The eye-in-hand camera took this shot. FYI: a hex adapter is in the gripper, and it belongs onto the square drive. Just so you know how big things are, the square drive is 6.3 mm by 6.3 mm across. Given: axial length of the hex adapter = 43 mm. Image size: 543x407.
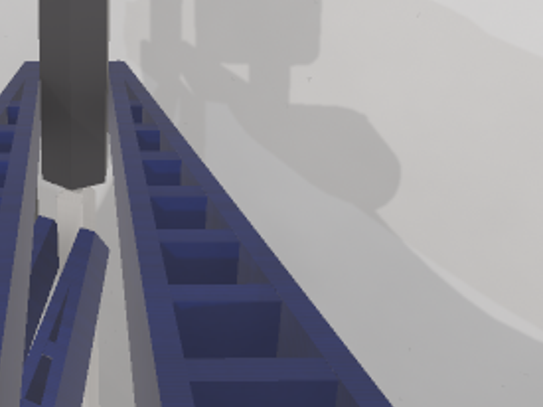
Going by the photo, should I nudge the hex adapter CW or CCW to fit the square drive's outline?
Nudge it 22° CW.

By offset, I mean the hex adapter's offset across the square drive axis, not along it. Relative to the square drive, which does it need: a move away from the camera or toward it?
away

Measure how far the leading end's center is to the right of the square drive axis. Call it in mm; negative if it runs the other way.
0.0

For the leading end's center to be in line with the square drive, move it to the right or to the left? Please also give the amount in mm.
0.0 mm

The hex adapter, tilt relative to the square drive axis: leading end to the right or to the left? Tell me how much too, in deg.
left, 1°

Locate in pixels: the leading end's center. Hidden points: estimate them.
(75, 173)

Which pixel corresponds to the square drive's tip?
(75, 187)

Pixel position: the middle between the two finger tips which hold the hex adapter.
(74, 86)

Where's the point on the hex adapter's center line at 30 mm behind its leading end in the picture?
(74, 33)

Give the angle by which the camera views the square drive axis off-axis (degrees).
58°

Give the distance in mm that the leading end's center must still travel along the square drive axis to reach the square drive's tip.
5.3 mm

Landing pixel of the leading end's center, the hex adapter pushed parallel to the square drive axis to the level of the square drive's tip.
(76, 195)
